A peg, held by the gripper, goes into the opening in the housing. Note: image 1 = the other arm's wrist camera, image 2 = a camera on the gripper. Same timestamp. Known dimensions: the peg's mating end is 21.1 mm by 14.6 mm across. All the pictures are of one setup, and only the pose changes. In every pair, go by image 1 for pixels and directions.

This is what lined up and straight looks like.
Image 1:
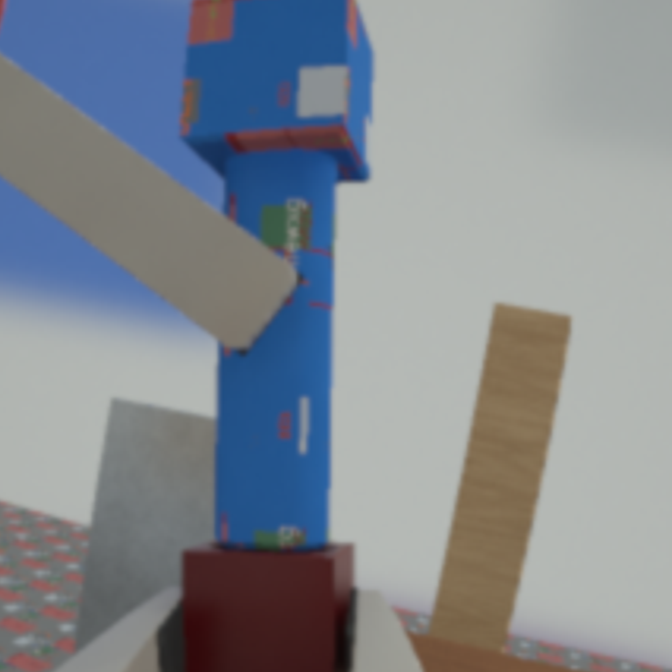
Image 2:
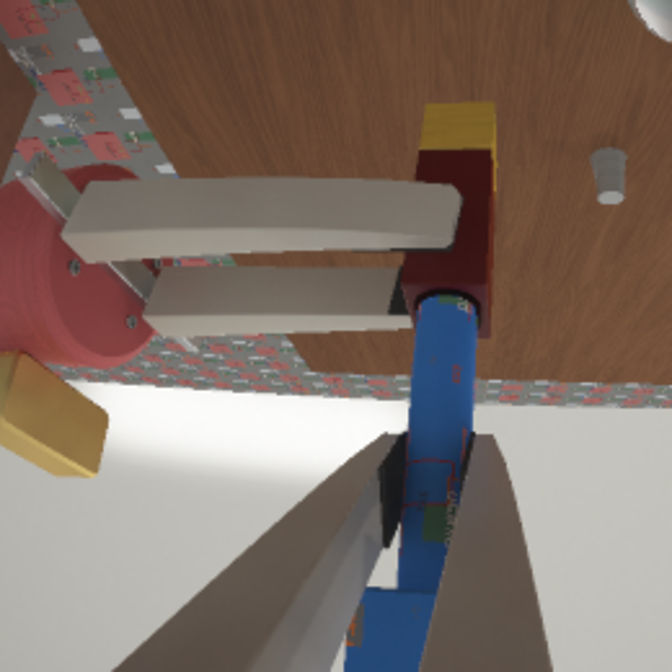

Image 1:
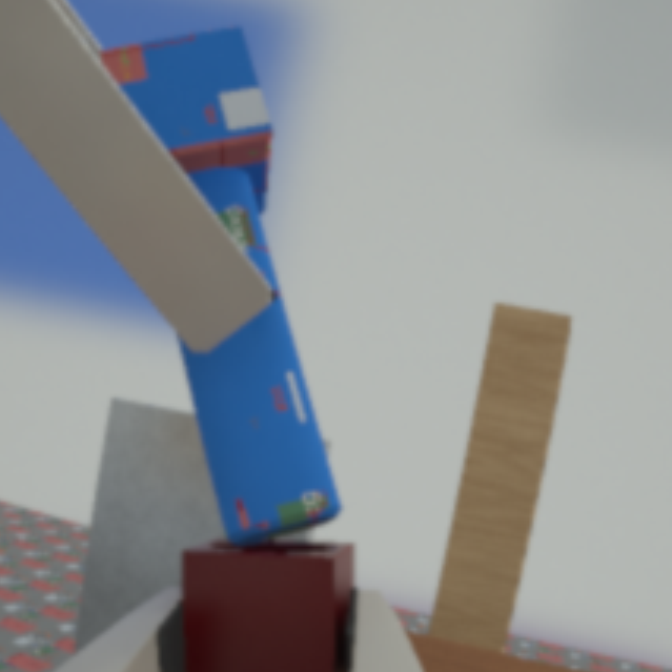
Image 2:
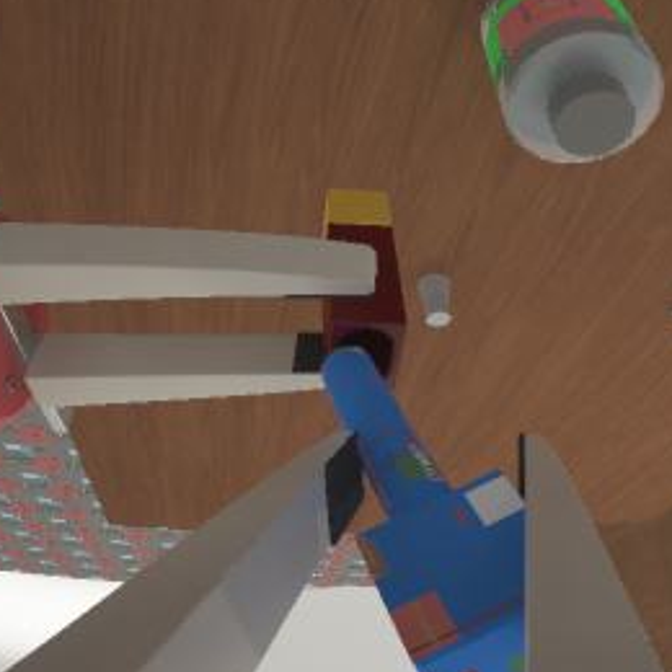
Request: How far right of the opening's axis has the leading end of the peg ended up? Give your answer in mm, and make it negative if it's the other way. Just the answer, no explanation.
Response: 2.6
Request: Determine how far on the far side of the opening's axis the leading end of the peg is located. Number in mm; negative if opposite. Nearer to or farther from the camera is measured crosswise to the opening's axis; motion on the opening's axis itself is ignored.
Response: -5.1
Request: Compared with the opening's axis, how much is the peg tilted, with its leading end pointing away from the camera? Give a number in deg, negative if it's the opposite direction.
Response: -15
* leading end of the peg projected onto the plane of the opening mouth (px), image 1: x=286, y=549
